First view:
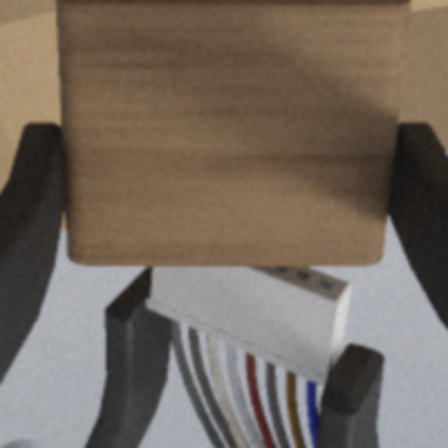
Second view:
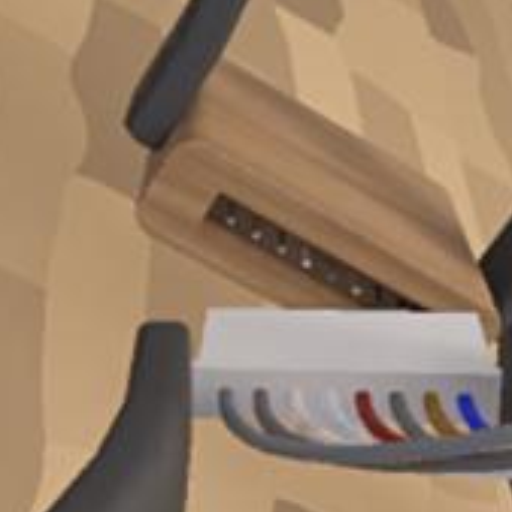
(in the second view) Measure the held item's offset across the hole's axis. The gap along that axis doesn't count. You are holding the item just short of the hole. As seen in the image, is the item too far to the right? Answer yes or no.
Yes

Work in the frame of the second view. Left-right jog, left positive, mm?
2 mm

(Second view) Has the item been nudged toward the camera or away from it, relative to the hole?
Away from it

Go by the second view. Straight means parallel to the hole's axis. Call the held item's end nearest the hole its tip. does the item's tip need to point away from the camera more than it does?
no

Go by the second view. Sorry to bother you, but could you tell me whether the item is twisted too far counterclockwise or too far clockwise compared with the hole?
Counterclockwise

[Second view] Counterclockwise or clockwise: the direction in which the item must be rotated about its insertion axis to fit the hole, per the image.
clockwise

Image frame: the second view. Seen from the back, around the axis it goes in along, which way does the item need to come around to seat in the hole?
Clockwise

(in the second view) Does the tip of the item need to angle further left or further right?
Further left

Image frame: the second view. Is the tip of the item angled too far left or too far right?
Too far right
